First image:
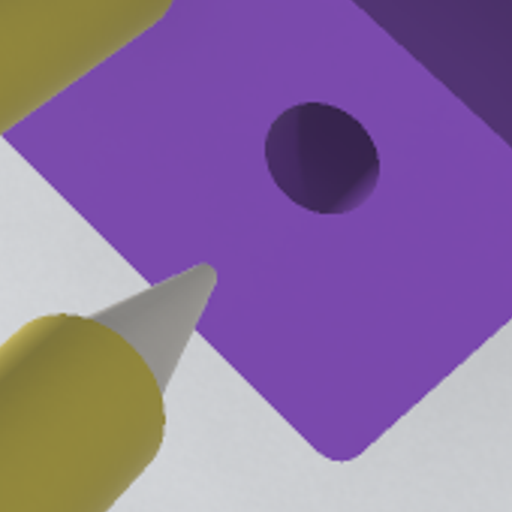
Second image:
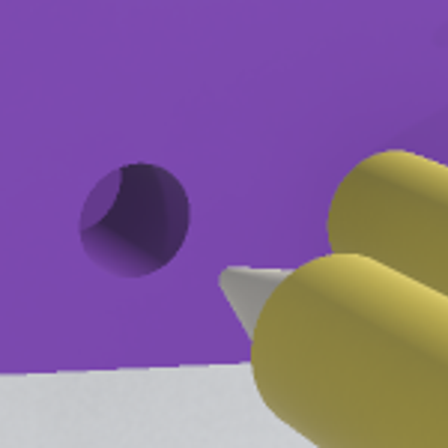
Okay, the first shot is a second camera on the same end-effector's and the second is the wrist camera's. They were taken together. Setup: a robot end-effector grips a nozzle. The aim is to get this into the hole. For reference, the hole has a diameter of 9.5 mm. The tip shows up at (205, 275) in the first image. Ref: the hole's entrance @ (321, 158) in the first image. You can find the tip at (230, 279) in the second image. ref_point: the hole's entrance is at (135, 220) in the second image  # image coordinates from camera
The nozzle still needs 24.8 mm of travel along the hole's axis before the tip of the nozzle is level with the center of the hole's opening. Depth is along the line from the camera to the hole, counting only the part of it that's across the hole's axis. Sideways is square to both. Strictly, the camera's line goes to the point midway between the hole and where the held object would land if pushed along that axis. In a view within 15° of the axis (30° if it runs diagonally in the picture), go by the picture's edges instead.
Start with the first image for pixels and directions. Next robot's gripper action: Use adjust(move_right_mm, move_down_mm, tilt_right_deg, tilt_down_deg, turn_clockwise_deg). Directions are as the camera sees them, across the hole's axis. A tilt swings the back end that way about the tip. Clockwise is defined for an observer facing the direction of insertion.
adjust(-0.2, -0.1, 0, 0, 0)
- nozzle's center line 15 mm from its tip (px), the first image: (121, 359)
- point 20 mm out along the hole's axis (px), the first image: (228, 248)
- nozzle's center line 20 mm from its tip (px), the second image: (327, 338)
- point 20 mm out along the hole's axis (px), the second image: (212, 266)
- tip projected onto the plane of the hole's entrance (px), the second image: (133, 220)
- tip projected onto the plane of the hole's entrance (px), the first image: (323, 160)

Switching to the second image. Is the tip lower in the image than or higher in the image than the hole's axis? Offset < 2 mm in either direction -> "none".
none
